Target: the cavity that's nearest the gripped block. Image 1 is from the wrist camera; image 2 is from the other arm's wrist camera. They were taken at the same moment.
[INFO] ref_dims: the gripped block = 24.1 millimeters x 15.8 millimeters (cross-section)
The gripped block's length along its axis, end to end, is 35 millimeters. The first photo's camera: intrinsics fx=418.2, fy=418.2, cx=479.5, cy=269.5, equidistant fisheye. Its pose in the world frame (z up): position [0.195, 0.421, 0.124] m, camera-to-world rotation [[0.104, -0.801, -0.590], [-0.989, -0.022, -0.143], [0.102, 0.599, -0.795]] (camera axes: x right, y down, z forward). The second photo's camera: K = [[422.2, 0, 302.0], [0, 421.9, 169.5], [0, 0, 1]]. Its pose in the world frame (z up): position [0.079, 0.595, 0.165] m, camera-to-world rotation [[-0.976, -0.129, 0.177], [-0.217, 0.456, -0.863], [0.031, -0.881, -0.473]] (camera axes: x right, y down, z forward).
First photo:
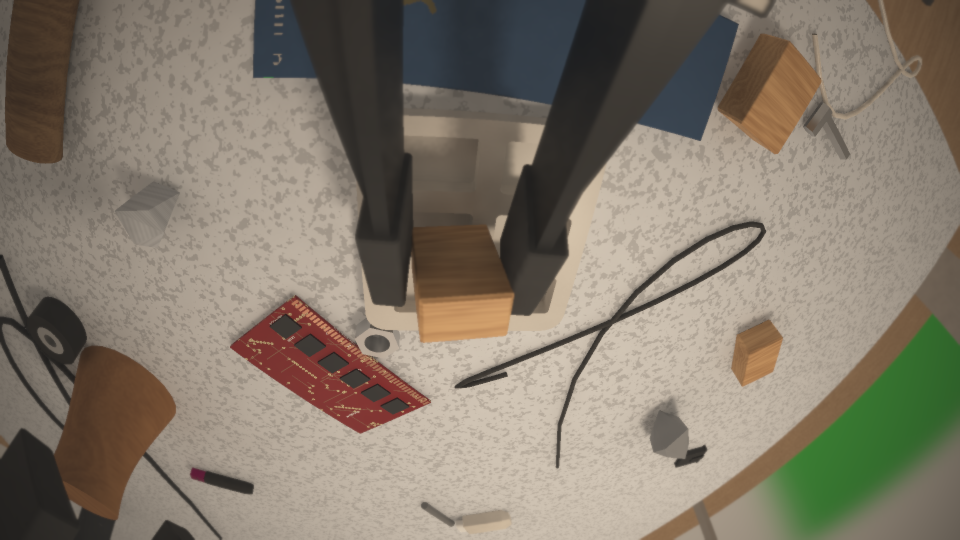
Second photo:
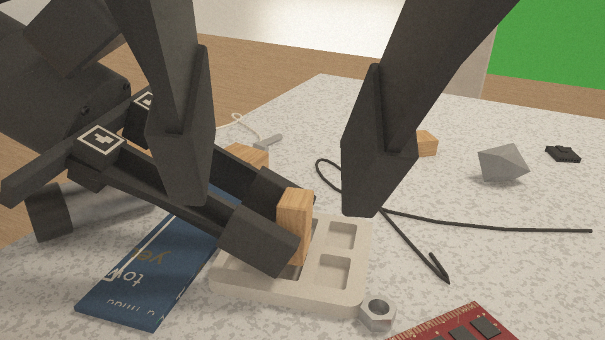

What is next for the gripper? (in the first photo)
Tilt the gripped block's back end 5° left, pivoting on its leading end. Shift the gripped block 5.3 mm left and 1.9 mm closer to the camera. Then guide it straight in.
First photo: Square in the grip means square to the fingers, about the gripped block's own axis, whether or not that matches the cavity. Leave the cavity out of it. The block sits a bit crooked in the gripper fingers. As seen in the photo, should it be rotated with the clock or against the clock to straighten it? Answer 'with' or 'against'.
with
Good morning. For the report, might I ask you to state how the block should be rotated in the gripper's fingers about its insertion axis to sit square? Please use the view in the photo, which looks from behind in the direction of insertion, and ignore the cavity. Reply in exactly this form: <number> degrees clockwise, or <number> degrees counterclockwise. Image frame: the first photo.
2 degrees clockwise
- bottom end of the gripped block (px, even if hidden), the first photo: x=448, y=245
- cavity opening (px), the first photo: x=431, y=236
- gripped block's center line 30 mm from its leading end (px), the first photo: x=463, y=307
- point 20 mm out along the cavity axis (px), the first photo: x=432, y=273
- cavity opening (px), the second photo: x=288, y=262
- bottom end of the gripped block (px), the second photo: x=292, y=252
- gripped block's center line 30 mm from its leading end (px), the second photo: x=295, y=205
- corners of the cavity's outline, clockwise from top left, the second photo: x=279, y=246, x=308, y=251, x=298, y=281, x=266, y=275
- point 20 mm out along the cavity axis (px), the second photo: x=288, y=233
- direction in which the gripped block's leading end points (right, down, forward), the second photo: [-0.06, 0.92, 0.39]
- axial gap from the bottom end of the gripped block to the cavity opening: 3.0 mm
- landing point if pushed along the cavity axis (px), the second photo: x=292, y=257
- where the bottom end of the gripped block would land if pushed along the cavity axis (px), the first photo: x=447, y=240
